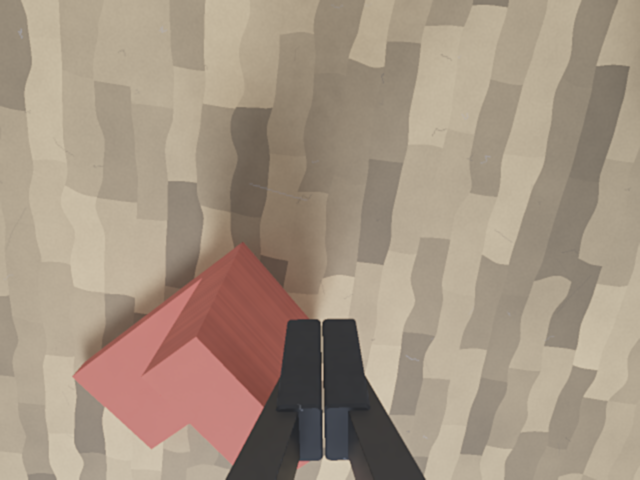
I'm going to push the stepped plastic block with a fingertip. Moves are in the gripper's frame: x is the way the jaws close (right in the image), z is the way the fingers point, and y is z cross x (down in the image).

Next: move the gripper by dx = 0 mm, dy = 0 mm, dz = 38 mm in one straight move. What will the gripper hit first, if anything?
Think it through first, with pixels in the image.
Path of the gripper's tip: (321, 340) to (320, 282)
Height above the table: 66 mm to 28 mm
Nothing is in the way.
Answer: Nothing
